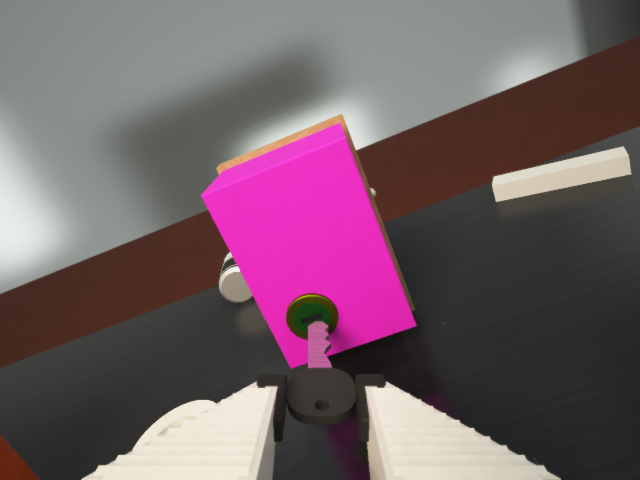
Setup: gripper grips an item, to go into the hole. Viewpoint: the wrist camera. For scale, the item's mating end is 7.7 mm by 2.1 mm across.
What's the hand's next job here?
Tilt the item's back end 3° toward the camera, pivoting on its tip. Twist it 22° counterclockwise, as seen from its back end. Shift the item 2.5 mm left and 2.4 mm away from the camera. Then guide it straight in.
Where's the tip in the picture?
[318, 323]
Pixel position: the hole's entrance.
[312, 318]
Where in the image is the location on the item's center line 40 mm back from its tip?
[321, 408]
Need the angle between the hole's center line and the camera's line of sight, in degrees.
31°
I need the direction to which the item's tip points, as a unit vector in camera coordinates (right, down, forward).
[-0.03, -0.41, 0.91]
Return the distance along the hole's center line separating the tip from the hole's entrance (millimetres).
7.2 mm
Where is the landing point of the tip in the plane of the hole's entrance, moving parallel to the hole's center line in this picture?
[318, 313]
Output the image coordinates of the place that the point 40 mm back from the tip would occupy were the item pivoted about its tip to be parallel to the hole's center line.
[319, 403]
